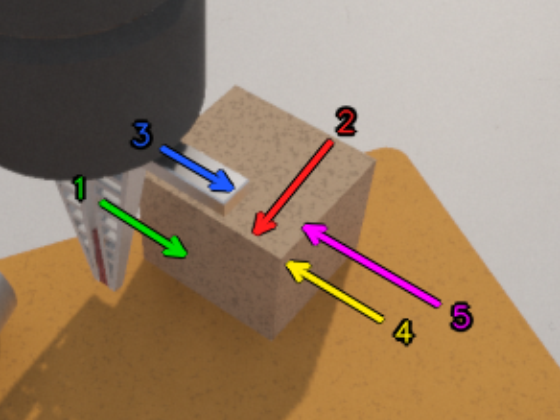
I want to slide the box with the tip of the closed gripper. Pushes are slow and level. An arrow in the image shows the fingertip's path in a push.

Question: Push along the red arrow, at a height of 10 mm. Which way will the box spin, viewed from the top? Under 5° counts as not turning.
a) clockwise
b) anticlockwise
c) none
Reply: c
